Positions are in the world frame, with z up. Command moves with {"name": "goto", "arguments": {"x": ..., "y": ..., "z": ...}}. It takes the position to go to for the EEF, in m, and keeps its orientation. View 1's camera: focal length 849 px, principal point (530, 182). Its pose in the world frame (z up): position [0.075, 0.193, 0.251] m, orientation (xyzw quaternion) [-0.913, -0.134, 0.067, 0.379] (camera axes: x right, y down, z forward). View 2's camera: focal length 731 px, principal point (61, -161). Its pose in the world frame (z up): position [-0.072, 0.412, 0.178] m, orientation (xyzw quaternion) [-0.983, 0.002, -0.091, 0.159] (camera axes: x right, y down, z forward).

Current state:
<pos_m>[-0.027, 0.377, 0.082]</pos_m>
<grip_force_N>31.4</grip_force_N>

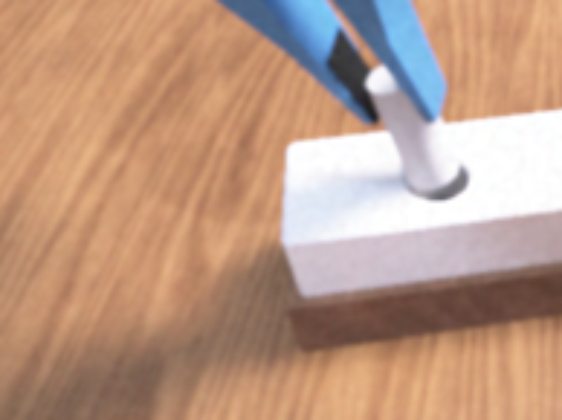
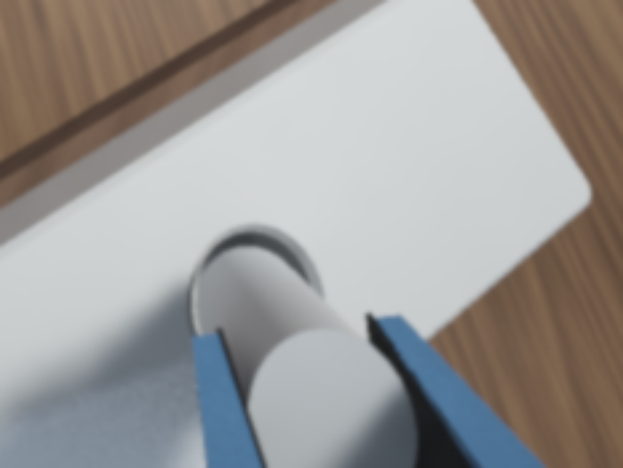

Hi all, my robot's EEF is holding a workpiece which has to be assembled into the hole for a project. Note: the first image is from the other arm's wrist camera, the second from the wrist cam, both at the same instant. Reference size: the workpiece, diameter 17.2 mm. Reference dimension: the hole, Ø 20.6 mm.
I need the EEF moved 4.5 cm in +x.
{"name": "goto", "arguments": {"x": 0.018, "y": 0.377, "z": 0.082}}
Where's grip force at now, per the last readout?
31.4 N
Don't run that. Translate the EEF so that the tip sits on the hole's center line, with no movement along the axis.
{"name": "goto", "arguments": {"x": -0.025, "y": 0.377, "z": 0.082}}
